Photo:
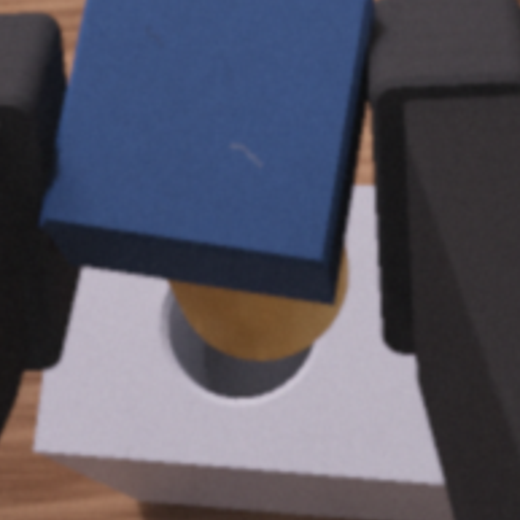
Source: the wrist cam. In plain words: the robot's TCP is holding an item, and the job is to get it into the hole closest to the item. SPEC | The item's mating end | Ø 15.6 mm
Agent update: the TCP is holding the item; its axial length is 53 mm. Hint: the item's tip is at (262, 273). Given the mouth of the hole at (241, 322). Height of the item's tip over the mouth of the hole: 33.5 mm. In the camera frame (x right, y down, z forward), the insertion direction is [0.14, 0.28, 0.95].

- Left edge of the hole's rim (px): (166, 324)
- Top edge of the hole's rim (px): (242, 247)
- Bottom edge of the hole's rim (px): (240, 398)
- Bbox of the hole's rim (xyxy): [166, 247, 316, 398]
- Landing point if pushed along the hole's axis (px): (317, 339)
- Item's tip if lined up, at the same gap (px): (174, 254)
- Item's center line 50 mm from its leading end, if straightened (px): (137, 126)

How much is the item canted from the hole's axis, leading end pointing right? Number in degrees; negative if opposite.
-5.9

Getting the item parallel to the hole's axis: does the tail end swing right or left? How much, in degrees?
Left, 5.9°

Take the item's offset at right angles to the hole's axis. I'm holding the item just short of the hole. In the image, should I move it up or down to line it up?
up

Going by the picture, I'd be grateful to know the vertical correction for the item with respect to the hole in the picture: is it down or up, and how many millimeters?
Up, 2.0 mm

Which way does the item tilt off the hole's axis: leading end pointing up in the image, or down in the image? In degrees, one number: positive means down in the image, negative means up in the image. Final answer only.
0.5
